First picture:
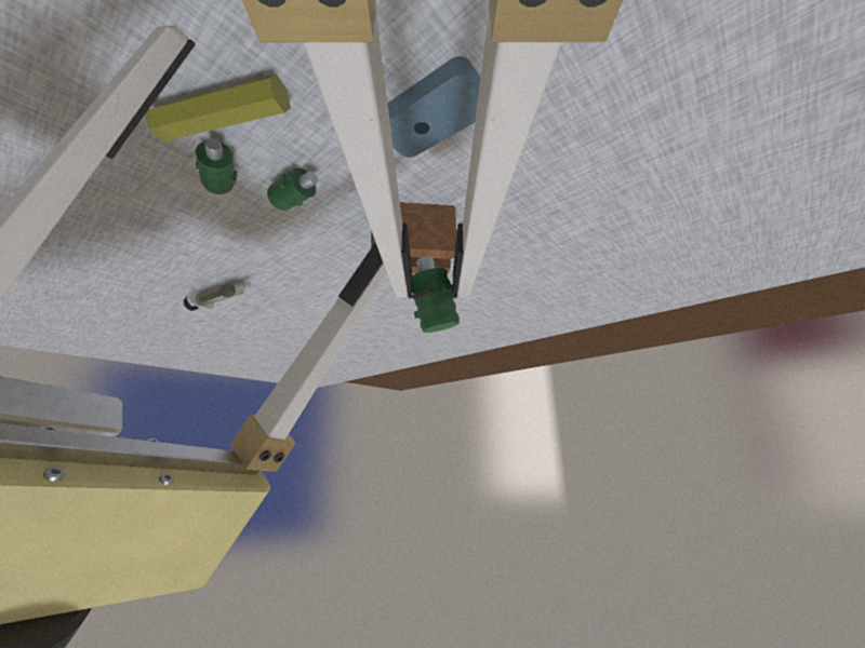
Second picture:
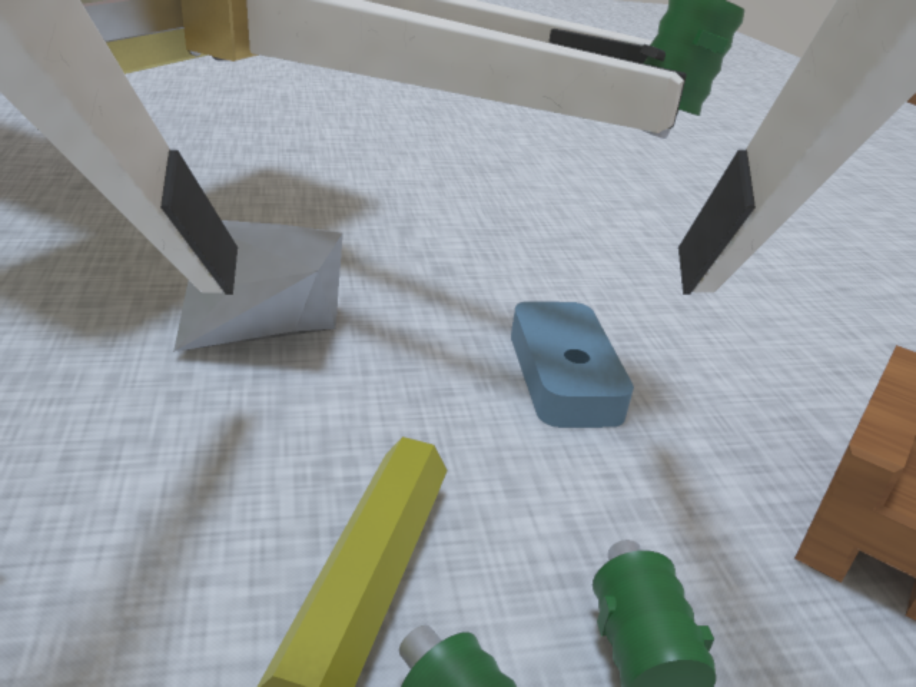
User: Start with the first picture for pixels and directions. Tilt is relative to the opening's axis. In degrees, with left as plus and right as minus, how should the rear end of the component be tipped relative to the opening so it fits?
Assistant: +12.2°
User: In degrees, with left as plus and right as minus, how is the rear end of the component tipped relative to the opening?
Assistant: -12.2°
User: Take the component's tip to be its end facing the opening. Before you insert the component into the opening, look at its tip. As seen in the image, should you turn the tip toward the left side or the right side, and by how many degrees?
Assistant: The right side, 12.2 degrees
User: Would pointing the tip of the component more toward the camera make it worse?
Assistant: Yes
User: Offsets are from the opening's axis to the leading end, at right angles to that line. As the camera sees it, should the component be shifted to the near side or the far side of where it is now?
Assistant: the near side
